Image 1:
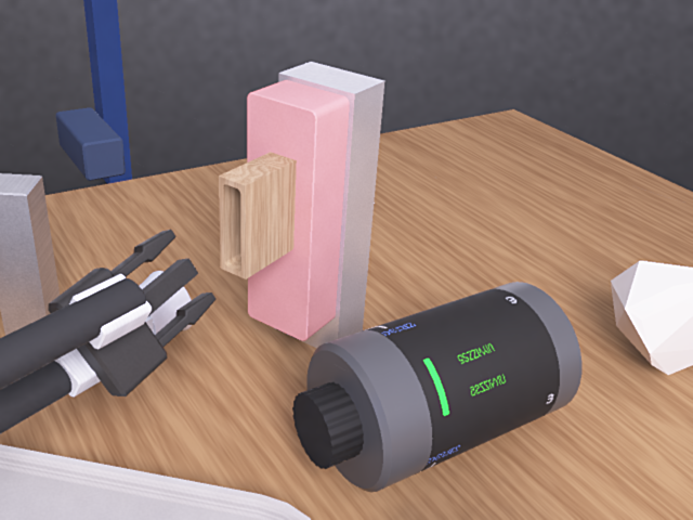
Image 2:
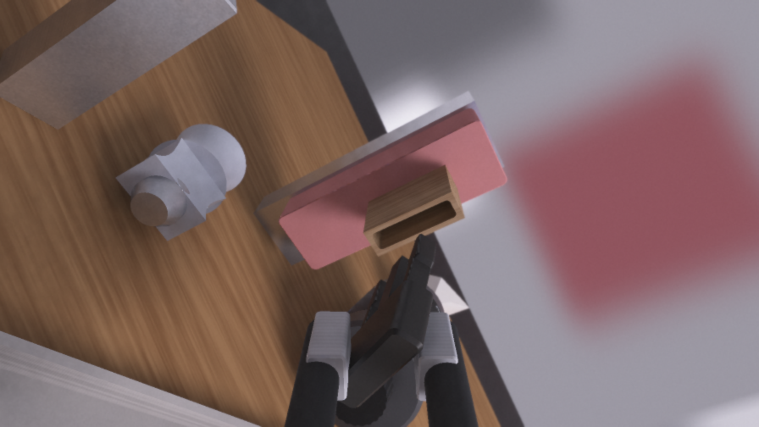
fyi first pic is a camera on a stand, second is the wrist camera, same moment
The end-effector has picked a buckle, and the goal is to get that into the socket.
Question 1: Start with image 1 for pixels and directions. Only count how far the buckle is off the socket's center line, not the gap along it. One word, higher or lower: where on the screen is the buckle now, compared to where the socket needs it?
lower

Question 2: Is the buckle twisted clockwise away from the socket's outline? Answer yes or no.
No

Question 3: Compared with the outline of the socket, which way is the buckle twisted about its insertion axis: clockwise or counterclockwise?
It's twisted counterclockwise.

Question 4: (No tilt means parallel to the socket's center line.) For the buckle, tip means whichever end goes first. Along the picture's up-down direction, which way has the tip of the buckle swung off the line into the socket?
Upward

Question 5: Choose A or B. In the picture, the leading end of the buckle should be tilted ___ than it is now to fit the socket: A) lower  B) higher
A

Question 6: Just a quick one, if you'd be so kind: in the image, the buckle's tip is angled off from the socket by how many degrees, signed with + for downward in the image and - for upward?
-9°

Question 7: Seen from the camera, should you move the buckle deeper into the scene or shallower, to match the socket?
Shallower

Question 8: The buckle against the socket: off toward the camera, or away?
away

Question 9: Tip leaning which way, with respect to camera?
Toward the camera.

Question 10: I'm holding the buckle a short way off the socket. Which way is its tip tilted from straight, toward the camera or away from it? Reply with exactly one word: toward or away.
toward

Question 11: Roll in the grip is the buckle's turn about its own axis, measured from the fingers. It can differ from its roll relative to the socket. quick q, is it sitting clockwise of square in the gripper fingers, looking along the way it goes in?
yes

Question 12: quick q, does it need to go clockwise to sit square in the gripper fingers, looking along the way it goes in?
no

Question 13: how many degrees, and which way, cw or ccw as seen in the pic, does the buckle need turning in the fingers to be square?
31° ccw
